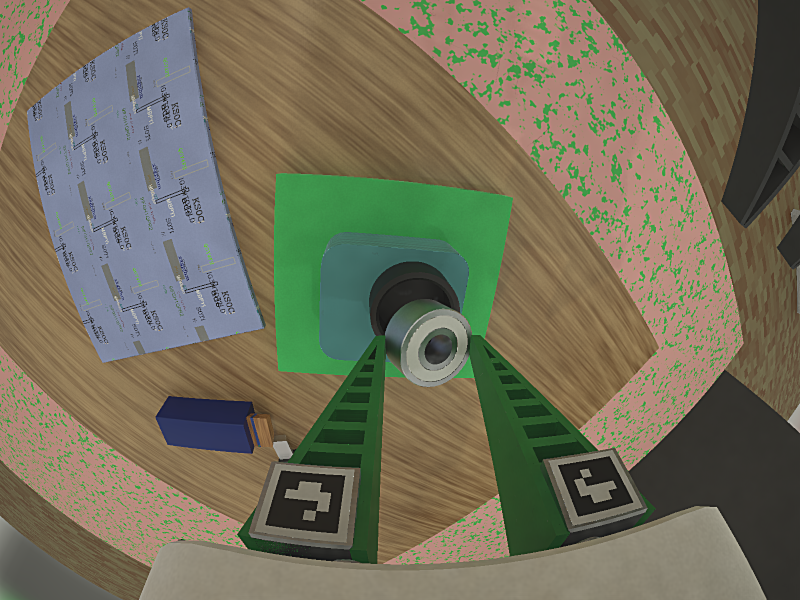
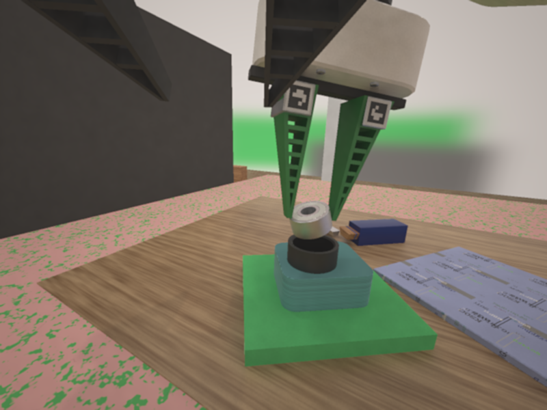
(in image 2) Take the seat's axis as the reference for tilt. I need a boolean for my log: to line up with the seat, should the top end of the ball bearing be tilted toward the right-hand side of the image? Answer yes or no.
yes
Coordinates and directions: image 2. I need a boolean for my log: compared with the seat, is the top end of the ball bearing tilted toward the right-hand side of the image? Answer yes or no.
no
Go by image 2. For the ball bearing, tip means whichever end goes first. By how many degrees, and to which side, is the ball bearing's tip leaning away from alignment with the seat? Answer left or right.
14 degrees, right
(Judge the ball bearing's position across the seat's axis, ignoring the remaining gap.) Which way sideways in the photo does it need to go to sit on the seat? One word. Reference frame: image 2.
right
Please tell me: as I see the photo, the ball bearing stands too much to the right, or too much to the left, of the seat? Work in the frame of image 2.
Too much to the left
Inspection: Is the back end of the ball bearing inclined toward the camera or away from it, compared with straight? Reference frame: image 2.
The back end is inclined 14° toward the camera.
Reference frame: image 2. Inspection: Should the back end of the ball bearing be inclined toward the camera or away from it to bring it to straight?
The back end should be inclined 14° away from the camera.
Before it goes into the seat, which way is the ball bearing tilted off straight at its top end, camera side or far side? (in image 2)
Camera side
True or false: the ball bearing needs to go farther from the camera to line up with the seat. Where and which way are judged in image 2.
False
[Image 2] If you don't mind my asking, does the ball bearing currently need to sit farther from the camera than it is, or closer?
closer
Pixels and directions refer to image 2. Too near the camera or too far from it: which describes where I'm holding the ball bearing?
Too far from it.
